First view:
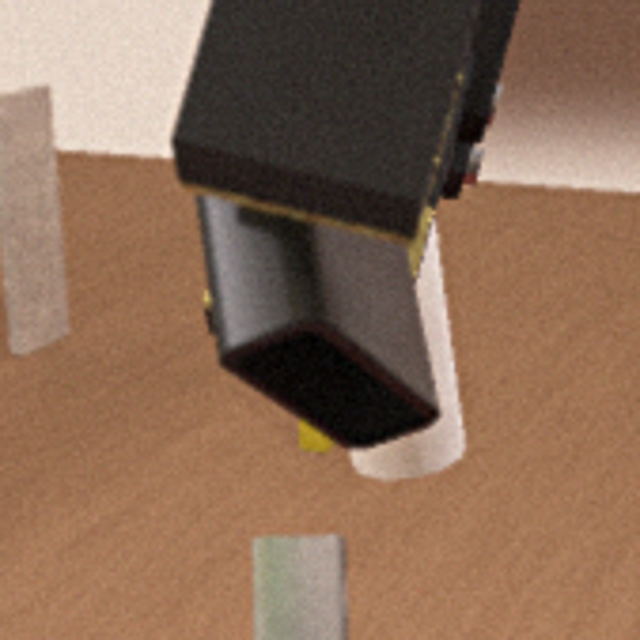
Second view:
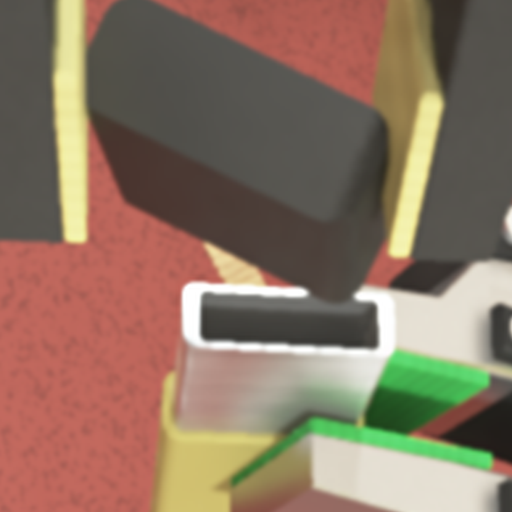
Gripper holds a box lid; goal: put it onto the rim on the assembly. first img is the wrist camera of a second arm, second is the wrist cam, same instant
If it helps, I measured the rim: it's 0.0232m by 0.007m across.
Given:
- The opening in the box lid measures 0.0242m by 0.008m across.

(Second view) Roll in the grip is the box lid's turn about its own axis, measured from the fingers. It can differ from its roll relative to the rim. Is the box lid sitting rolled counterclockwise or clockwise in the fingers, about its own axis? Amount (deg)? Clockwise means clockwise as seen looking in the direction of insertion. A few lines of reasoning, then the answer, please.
Across its leading end, its midline runs from [131, 148] to [373, 266]
Square in the fingers, that would run from [117, 210] to [387, 203]
So it's rolled about 27° clockwise
So: Clockwise, 27°
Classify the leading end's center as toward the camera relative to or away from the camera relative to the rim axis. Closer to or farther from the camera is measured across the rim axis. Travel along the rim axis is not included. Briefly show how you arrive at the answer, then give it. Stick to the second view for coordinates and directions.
The second view: leading end at [252, 207], rim at [290, 320]
The first view: leading end at [337, 393], rim at [299, 558]
Let g be the gap along the axis, d the offset away from the second view's camera, and s the offset to the right in the second view
s ≈ -6.6 mm
In the second view it looks 8.9 mm out along the axis: 0.46 g + 0.88 d + 0.04 s = 8.9
In the first view it looks 14.6 mm out along the axis: 0.99 g + 0.04 d + 0.14 s = 14.6
Solving: g = 15.6 mm, d = 2.3 mm
So: Away
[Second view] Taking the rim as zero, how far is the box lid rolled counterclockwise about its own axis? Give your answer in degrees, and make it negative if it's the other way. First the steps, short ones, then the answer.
Across its leading end, its midline runs from [131, 148] to [373, 266]
Matched to the rim, that would run from [117, 211] to [387, 202]
So it's rolled about 28° clockwise
So: -28
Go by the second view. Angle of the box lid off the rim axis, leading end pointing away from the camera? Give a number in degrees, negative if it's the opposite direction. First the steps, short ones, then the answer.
Leading end at [252, 207]
10 mm back along its center line: [242, 159]
If it were straight, that would be at [264, 147]
The difference has a component of 16.8 px toward the camera
At about 10.01 px/mm, that's 16.8 / 10.01 = 1.7 mm
Its rear end leans asin(1.7 / 10) = 10° that way, so its leading end points away from the camera
So: 10
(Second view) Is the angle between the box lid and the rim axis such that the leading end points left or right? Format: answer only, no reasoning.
Right
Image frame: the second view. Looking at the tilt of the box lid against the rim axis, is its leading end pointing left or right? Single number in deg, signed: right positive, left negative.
9
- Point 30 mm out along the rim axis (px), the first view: [291, 215]
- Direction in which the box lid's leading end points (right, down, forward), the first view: [0.14, 0.93, -0.35]
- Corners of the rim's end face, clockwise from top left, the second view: [184, 284], [391, 296], [393, 355], [185, 345]
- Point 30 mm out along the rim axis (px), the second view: [336, 161]
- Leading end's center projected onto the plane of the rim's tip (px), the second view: [236, 285]
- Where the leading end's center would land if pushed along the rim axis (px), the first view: [342, 567]
